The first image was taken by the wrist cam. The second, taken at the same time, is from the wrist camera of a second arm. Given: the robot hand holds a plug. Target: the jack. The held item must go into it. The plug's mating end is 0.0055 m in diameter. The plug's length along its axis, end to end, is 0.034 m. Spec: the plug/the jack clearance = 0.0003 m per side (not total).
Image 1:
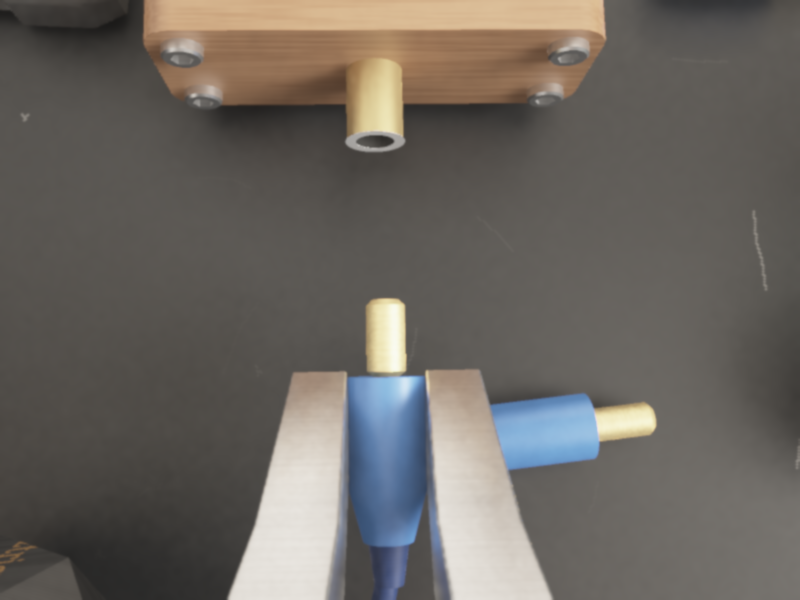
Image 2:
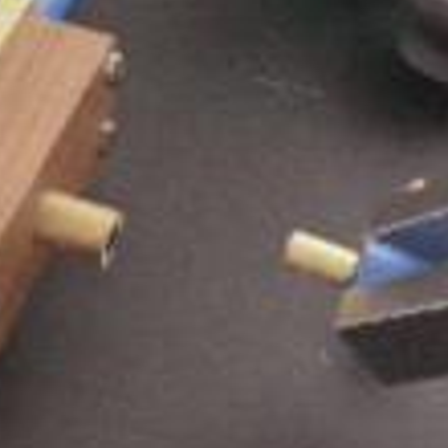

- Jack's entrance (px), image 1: (375, 141)
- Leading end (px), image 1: (385, 299)
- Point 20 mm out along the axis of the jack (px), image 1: (377, 264)
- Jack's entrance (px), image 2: (111, 239)
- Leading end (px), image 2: (286, 247)
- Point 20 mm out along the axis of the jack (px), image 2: (230, 276)
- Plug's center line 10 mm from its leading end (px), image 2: (349, 271)
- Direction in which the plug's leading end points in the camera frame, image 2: [-0.92, -0.35, 0.17]
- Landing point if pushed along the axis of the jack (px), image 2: (117, 196)
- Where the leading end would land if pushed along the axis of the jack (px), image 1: (381, 119)

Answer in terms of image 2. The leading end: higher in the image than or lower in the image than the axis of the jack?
Higher

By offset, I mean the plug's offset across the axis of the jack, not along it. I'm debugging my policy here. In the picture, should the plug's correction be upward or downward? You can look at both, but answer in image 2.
Downward

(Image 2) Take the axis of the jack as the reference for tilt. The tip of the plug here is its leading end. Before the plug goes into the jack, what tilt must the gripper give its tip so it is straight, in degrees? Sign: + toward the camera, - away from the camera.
-3°

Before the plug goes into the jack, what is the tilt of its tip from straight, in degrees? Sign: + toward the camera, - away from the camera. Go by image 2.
+3°

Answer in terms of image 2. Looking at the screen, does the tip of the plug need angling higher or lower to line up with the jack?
Lower

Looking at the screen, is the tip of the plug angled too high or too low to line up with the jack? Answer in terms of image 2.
Too high

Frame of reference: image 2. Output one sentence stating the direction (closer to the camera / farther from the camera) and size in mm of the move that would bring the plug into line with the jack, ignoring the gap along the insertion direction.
Move it 6.3 mm farther from the camera.

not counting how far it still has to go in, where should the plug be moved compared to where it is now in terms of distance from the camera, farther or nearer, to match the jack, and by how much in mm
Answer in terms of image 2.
farther, 6.3 mm

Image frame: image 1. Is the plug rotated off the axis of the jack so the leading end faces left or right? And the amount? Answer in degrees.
0 degrees

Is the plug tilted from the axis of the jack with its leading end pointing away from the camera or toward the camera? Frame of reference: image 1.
Toward

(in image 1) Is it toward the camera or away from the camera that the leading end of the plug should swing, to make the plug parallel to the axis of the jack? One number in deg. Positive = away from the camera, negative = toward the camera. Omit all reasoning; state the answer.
5
